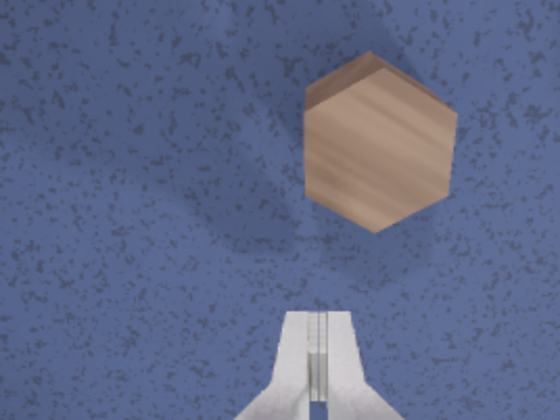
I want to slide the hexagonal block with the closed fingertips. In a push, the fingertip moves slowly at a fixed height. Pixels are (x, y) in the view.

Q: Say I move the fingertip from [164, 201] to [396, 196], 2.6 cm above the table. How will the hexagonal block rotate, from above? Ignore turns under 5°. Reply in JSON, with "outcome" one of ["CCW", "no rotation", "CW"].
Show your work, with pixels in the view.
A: In the view, it goes mostly right.
The center of mass is at [371, 137]. Projected to the push's height, it's at [375, 147].
The push's line passes below the center of mass.
Pushing right, below the center of mass, turns it counterclockwise.
Answer: {"outcome": "CCW"}
